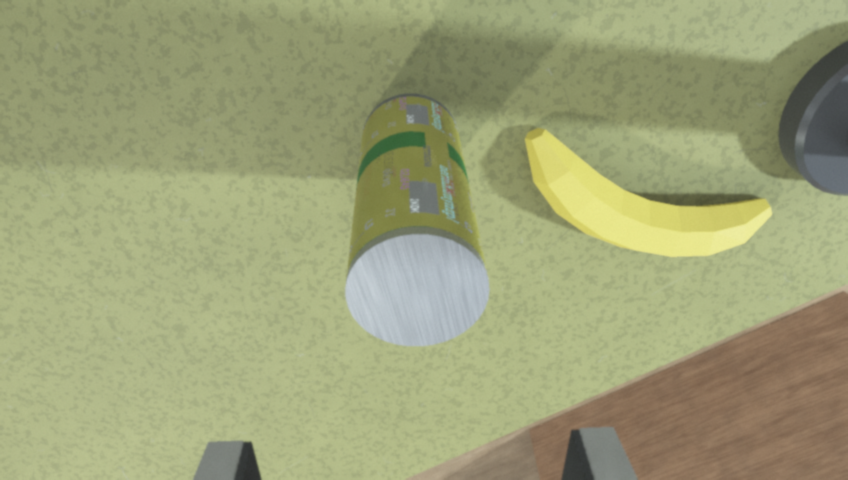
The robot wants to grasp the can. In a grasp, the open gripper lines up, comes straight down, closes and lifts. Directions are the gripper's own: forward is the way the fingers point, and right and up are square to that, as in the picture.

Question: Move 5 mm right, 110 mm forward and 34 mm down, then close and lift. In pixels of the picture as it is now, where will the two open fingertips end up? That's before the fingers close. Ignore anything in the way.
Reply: [335, 286] and [503, 281]

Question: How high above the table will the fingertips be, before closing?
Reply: 112 mm

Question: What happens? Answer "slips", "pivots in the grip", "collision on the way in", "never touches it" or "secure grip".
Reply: secure grip

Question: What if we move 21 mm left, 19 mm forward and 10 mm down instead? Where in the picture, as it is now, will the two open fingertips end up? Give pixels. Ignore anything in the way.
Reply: [199, 436] and [464, 426]

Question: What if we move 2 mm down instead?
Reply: [262, 479] and [562, 467]

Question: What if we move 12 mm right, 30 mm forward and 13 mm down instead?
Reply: [331, 404] and [576, 395]

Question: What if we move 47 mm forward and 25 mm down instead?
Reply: [301, 391] and [520, 383]
